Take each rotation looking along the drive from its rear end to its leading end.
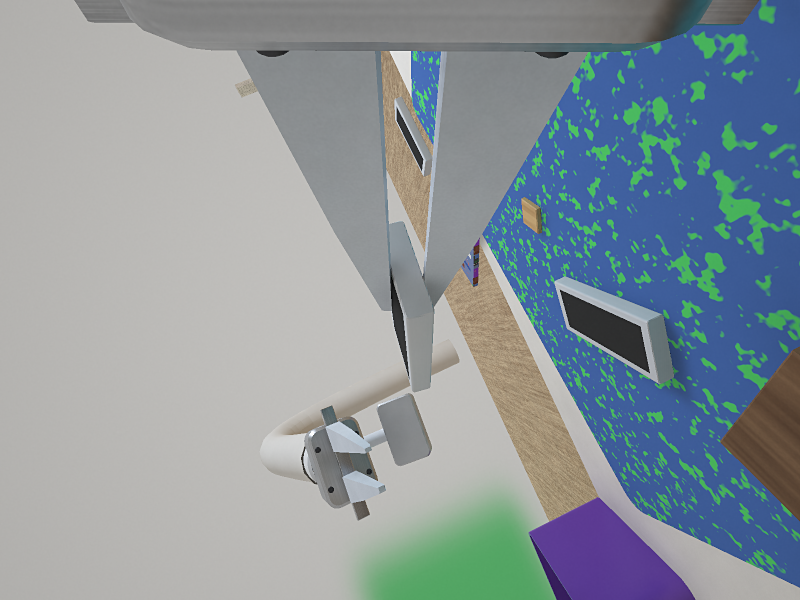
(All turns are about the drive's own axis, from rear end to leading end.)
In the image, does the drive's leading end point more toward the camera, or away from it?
Away

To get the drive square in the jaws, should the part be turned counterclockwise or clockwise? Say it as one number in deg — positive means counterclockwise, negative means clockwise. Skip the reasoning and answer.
-16.0
